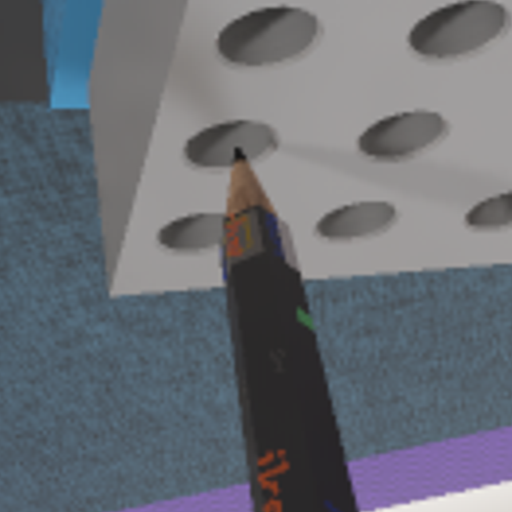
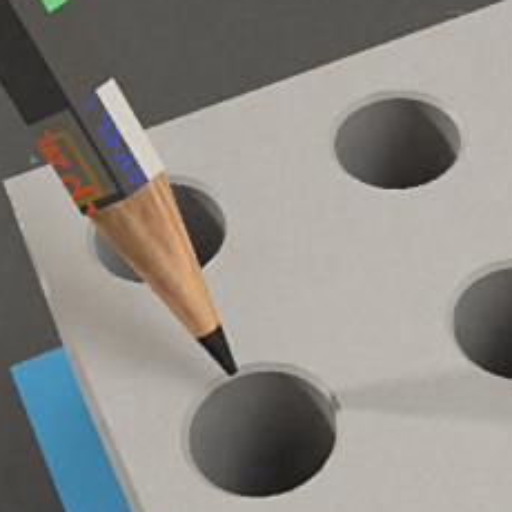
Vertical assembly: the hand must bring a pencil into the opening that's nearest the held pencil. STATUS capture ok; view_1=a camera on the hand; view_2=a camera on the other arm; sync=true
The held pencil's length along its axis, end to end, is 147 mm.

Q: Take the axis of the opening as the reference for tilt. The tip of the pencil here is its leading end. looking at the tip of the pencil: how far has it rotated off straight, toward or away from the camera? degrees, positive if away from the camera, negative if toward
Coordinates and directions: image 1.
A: +34°

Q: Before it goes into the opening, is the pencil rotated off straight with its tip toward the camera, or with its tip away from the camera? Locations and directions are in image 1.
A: It's rotated with its tip away from the camera.

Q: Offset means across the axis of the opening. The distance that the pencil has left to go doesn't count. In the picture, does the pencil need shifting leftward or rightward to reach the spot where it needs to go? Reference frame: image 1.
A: It needs shifting leftward.

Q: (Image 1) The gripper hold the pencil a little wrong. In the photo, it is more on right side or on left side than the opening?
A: Right side

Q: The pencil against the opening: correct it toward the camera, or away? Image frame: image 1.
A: away

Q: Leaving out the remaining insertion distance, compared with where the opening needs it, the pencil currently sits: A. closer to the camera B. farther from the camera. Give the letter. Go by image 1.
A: A
